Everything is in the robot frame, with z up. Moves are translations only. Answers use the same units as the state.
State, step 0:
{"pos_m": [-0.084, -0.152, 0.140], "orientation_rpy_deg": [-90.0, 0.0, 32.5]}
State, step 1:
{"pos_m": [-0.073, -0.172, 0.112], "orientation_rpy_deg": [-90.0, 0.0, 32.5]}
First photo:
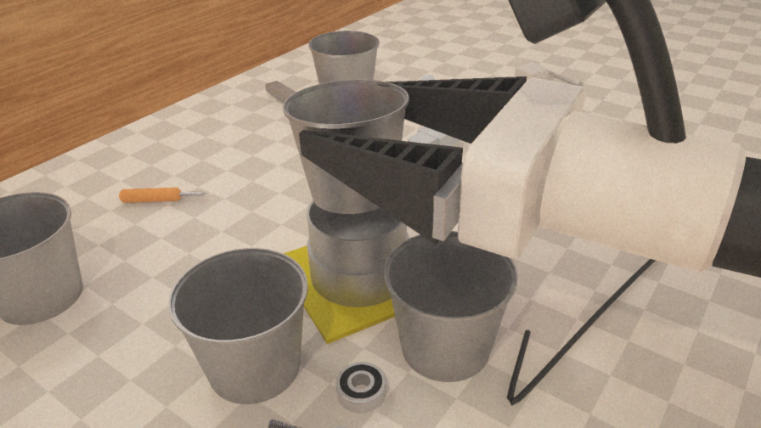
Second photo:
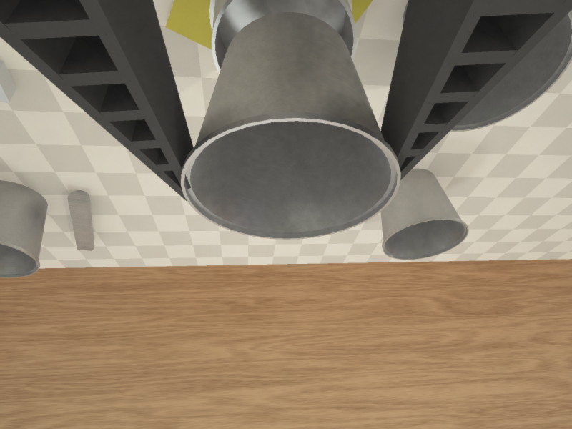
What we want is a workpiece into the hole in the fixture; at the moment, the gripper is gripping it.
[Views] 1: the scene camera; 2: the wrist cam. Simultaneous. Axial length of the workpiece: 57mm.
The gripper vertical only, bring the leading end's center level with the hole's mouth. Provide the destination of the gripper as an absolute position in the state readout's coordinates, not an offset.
[-0.073, -0.172, 0.099]
